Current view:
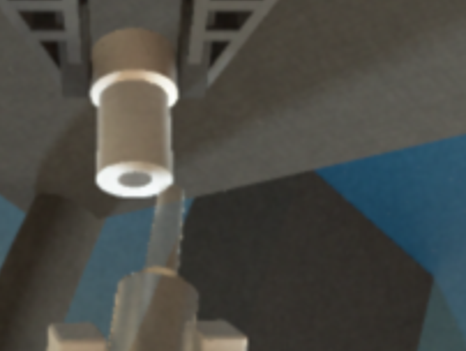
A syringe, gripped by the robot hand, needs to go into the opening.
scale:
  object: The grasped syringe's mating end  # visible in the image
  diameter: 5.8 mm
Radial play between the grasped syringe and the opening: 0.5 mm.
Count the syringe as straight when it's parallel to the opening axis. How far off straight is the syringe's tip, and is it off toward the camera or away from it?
4.7°, away from the camera
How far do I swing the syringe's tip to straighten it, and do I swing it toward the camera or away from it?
4.7°, toward the camera
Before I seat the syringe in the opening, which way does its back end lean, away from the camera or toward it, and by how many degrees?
Toward the camera, by 4.7 degrees.
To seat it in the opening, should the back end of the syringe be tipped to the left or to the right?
right
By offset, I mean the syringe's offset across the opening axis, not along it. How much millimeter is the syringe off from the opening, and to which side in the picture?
6.9 mm to the right
